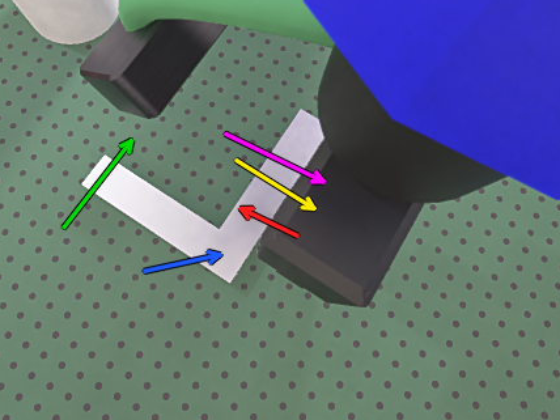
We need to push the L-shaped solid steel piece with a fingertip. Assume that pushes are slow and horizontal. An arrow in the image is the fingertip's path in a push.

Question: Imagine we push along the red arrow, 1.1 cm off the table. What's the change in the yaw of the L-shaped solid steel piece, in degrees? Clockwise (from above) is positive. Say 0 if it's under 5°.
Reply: 0
